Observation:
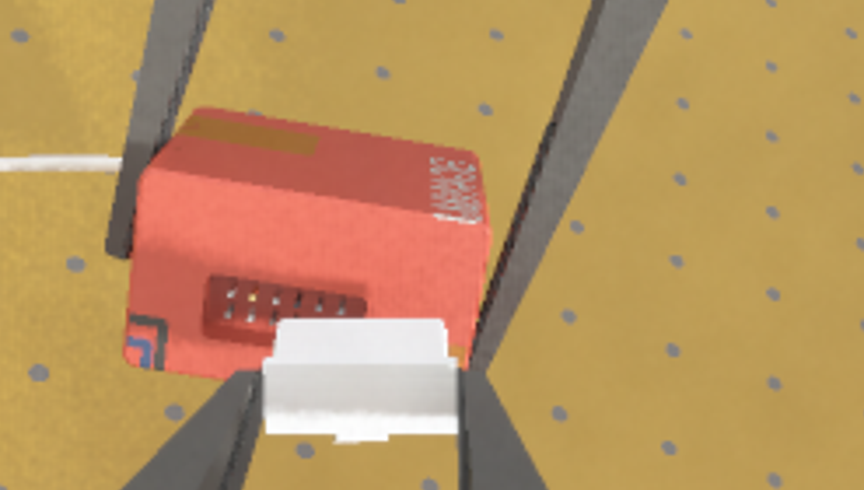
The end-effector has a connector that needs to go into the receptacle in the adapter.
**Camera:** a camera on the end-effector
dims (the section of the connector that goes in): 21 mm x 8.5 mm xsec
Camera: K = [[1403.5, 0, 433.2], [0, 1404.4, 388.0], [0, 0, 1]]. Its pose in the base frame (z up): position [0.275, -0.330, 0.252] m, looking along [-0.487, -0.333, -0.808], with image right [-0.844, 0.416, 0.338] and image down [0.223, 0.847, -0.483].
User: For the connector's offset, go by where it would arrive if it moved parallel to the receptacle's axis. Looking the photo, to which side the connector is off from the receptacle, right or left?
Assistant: Right
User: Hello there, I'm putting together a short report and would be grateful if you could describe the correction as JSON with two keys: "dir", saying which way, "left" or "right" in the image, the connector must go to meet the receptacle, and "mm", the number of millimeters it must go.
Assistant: {"dir": "left", "mm": 10.8}
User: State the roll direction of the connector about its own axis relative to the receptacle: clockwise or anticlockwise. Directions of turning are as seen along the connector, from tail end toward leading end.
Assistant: anticlockwise
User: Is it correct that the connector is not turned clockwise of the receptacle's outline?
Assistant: Yes
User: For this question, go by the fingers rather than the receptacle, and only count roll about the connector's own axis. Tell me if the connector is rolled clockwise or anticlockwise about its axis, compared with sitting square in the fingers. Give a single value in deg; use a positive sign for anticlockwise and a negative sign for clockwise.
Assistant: 0
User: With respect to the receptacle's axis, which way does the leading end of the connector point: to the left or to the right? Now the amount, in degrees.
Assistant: 2 deg left
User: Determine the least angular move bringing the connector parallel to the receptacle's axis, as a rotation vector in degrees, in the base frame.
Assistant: [2, 0, -2]
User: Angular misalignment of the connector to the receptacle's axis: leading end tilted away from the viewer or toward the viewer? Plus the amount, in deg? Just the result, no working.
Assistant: 2 deg toward
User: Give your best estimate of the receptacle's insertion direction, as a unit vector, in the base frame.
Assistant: [-0.53, -0.62, -0.57]
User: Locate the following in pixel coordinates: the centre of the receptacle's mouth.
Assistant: (283, 317)
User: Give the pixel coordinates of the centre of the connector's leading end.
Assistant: (361, 349)
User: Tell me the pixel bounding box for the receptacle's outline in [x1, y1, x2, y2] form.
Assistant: [199, 272, 368, 362]
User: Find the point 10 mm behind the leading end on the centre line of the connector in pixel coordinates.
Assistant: (360, 380)
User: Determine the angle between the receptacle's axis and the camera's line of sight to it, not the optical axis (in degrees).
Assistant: 20
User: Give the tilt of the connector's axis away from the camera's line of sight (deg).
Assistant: 22
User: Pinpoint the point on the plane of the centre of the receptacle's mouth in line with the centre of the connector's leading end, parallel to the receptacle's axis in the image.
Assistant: (364, 321)
